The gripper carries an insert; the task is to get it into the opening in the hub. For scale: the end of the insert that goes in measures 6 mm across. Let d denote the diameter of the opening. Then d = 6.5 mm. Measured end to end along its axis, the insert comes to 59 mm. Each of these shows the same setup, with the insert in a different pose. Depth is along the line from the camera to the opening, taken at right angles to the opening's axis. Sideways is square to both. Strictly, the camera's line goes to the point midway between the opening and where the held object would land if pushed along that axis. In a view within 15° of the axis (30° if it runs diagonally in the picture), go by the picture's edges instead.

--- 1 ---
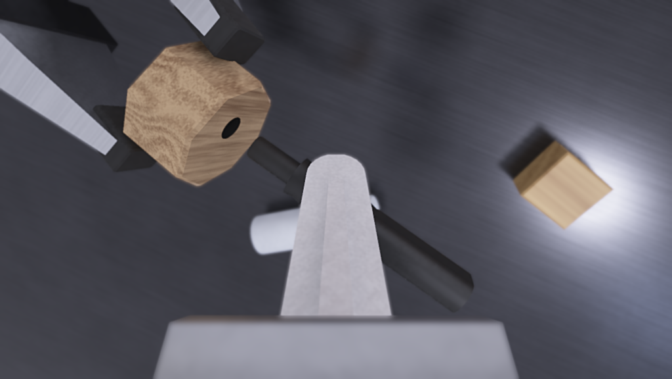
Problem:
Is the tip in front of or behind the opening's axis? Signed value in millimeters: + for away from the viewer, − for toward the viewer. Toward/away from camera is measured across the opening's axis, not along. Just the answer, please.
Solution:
-0.1
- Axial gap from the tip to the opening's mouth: 7.4 mm

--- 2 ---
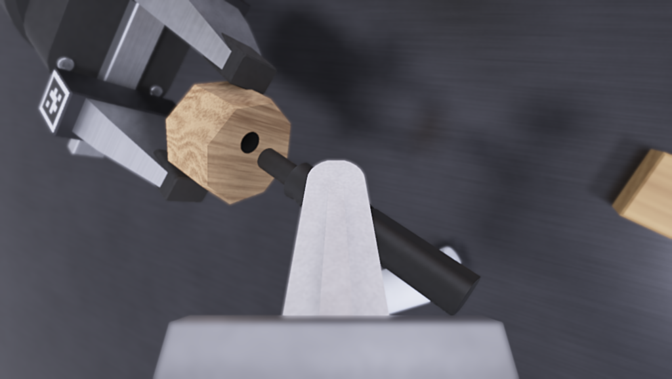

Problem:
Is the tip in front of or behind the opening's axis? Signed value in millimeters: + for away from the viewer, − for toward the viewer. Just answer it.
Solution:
-0.1
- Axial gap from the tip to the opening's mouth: 7.8 mm

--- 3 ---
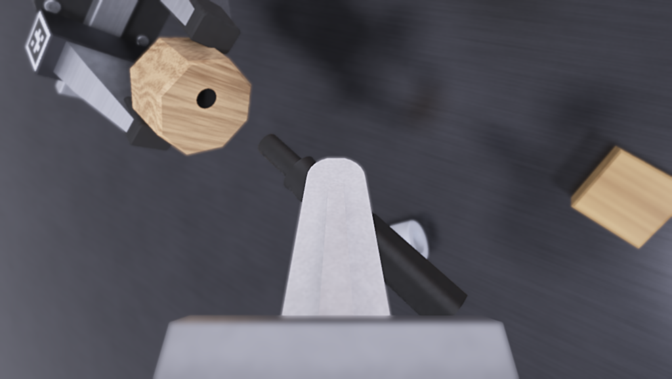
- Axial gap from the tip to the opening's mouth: 28.9 mm
